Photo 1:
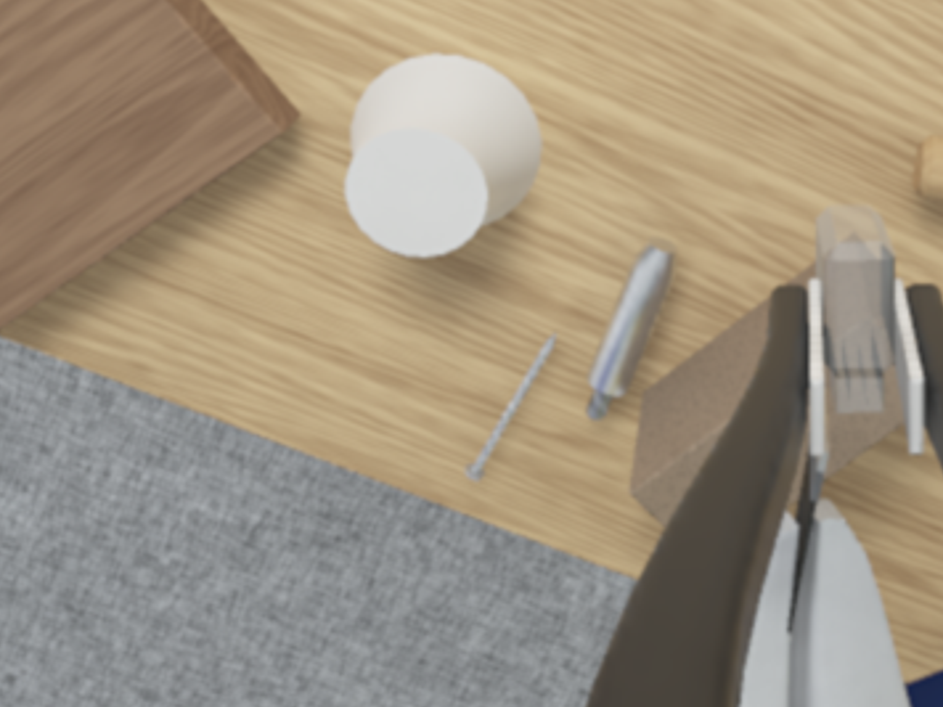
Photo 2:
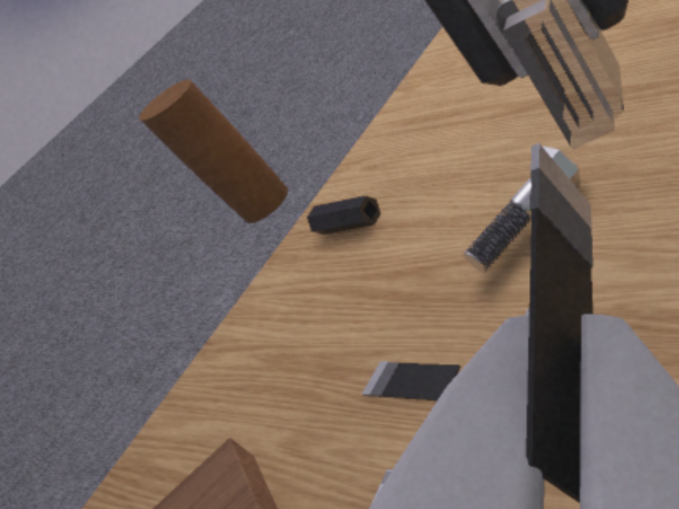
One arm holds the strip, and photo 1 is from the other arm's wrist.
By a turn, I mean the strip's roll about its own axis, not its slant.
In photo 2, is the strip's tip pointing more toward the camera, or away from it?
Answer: away

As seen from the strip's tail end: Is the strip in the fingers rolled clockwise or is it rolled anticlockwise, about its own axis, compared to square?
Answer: anticlockwise

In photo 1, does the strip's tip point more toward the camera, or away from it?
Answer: toward

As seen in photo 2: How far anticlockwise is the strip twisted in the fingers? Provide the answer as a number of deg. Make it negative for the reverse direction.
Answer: +27

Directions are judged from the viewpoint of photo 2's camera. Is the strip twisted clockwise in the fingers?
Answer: no

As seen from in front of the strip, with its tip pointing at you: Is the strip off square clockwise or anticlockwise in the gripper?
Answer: clockwise
